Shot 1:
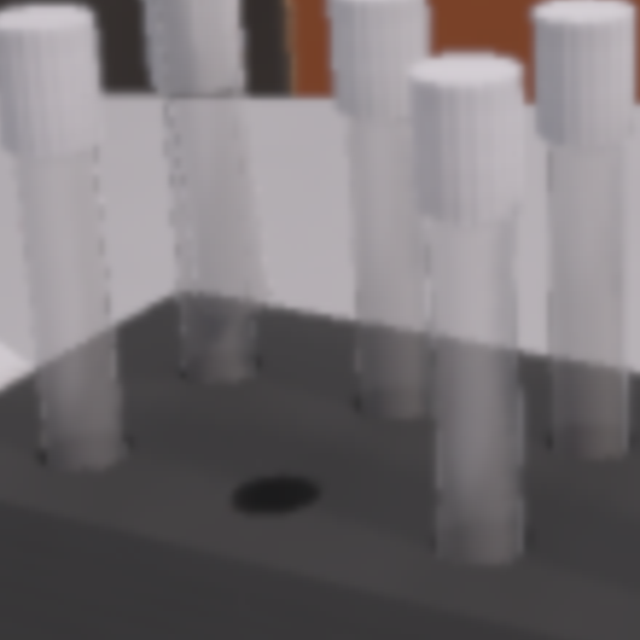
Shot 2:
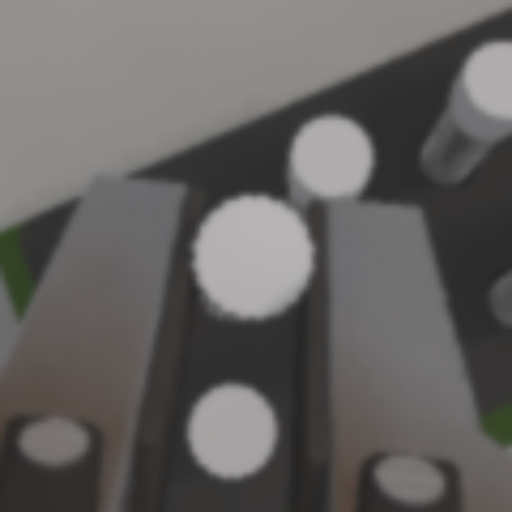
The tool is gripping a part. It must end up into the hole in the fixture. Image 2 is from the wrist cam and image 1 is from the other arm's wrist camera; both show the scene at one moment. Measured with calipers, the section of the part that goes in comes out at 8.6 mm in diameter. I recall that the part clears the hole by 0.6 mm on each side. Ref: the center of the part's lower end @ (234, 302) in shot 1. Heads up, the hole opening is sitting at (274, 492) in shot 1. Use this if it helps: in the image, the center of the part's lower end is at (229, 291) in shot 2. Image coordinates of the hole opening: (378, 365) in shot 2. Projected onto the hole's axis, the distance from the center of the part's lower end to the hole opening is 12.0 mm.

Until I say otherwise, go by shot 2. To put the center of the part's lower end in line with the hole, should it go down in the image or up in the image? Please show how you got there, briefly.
Leading end at (229, 291), hole at (378, 365)
Gap along the axis ≈ 12.0 mm
Pushed straight in, it lands at (229, 299)
Its miss has a component of 65.8 px up in the image
Scale that way ≈ 6.44 px/mm
Offset = 65.8 / 6.44 = 10.2 mm
Final answer: down
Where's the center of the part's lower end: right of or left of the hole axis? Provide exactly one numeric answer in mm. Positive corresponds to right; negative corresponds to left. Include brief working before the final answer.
Leading end at (229, 291), hole at (378, 365)
Gap along the axis ≈ 12.0 mm
Pushed straight in, it lands at (229, 299)
Its miss has a component of 148.1 px left
Scale that way ≈ 6.18 px/mm
Offset = 148.1 / 6.18 = 24.0 mm
Final answer: -24.0
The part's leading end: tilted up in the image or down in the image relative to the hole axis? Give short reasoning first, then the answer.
Leading end at (229, 291)
50 mm back along its center line: (239, 276)
If it were straight, that would be at (228, 245)
The difference has a component of 31.7 px down in the image
At about 8.58 px/mm, that's 31.7 / 8.58 = 3.7 mm
Its back end leans asin(3.7 / 50) = 4° that way, so its leading end points up in the image
Final answer: up
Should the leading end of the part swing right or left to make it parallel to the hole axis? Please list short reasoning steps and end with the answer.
Leading end at (229, 291)
50 mm back along its center line: (239, 276)
If it were straight, that would be at (228, 245)
The difference has a component of 11.1 px right
At about 8.4 px/mm, that's 11.1 / 8.4 = 1.3 mm
Its back end leans asin(1.3 / 50) = 1° that way, so its leading end points left
Final answer: right
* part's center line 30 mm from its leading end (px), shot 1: (202, 62)
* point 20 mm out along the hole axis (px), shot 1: (262, 321)
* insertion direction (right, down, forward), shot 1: [0.01, 0.95, 0.32]
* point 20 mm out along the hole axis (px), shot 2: (392, 357)
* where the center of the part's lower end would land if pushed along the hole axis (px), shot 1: (241, 395)
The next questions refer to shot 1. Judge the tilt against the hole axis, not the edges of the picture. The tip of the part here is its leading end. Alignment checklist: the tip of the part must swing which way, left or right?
left
